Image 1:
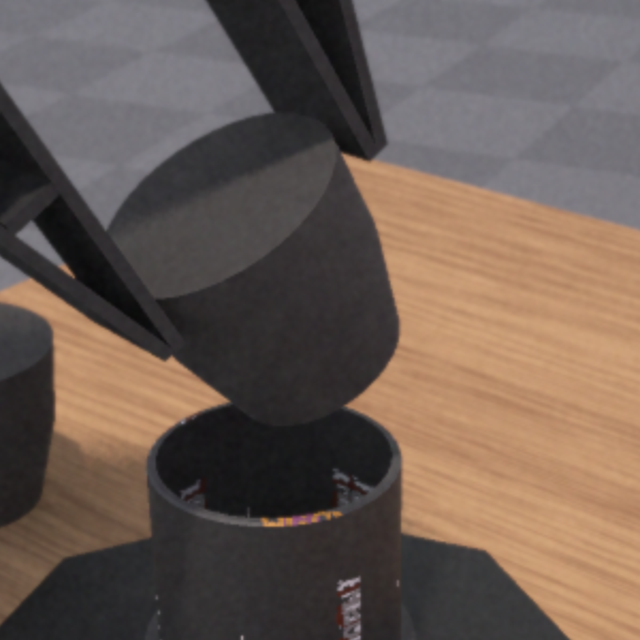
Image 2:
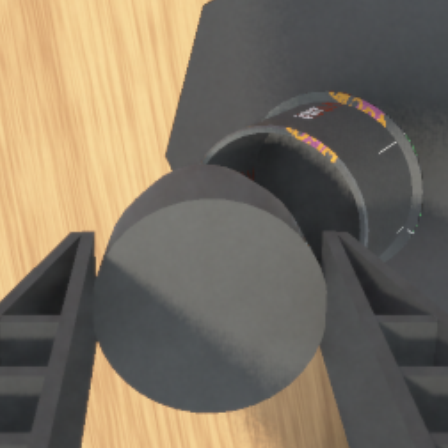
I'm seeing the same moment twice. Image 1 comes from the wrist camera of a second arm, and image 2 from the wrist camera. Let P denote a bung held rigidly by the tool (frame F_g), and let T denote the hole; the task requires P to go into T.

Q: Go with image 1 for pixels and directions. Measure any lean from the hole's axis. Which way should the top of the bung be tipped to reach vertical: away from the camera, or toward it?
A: away

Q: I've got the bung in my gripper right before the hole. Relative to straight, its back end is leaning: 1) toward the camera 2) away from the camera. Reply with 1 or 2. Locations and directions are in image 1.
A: 1

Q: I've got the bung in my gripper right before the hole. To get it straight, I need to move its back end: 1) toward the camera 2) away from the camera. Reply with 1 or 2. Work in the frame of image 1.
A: 2

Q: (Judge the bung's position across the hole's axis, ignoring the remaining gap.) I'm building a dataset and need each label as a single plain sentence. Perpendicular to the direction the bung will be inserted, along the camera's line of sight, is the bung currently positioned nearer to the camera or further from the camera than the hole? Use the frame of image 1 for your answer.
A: It is positioned further from the camera.

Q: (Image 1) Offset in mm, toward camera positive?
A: -4.4 mm

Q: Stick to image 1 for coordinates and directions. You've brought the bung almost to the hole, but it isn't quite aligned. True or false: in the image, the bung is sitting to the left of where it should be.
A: False

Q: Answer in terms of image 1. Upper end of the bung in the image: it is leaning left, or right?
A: left

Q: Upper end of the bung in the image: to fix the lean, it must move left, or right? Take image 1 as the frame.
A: right

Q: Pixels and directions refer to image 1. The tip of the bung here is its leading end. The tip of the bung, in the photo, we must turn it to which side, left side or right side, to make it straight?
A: left
